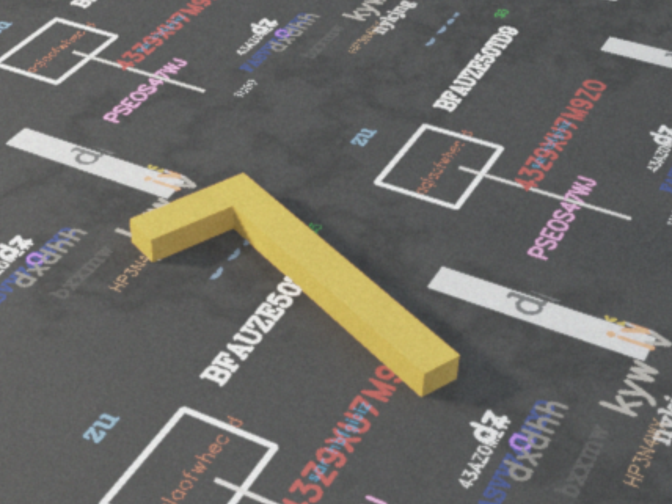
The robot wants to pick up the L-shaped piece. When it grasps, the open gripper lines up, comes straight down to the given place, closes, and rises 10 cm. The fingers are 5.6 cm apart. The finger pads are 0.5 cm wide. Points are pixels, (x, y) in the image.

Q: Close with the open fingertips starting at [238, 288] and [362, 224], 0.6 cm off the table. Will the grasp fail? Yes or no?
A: No
